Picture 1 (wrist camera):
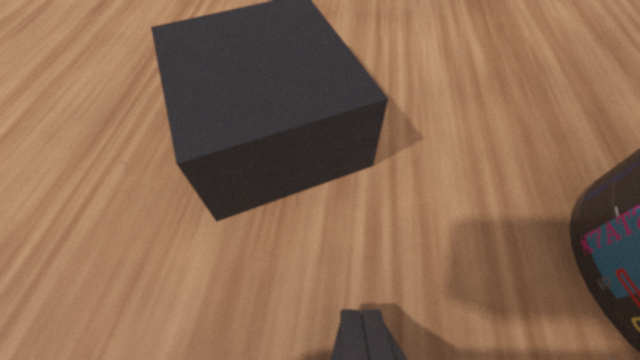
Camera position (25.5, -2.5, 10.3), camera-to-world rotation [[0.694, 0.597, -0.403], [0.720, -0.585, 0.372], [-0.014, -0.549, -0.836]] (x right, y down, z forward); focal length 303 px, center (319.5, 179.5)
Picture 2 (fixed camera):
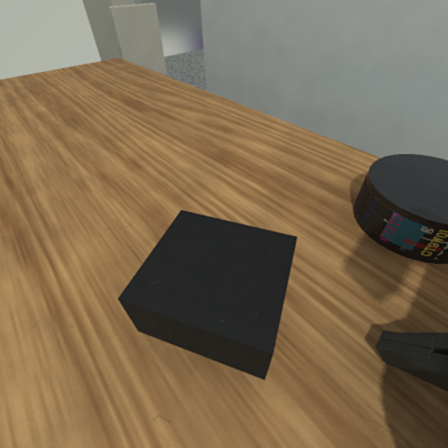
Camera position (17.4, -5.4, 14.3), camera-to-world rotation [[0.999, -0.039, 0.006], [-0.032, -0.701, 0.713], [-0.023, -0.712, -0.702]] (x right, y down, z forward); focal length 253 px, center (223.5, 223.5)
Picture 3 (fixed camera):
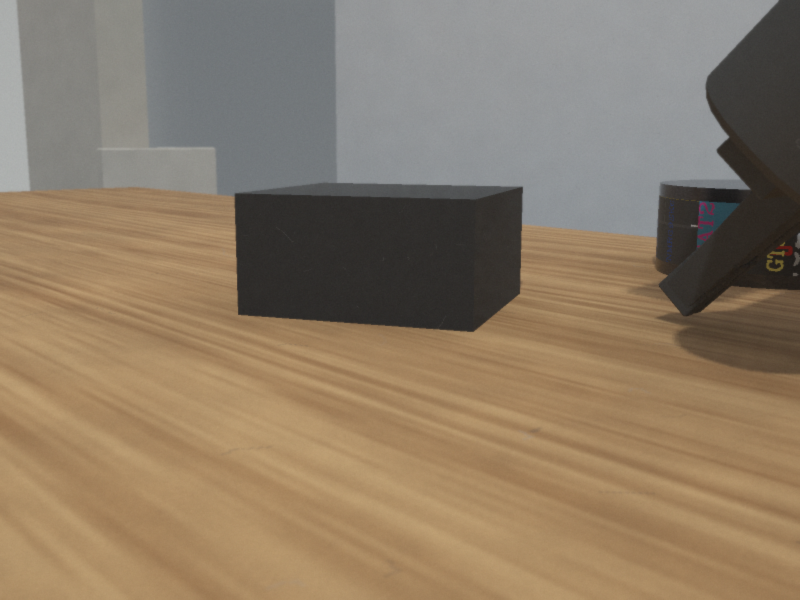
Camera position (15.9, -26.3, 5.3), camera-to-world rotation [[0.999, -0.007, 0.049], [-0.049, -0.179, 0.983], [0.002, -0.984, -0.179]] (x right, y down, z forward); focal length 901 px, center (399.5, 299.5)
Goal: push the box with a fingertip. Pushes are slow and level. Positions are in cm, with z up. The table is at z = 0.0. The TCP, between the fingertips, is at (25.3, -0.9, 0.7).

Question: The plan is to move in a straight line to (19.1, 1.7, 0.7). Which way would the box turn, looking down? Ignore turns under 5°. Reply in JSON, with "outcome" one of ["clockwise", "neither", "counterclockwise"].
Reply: {"outcome": "neither"}
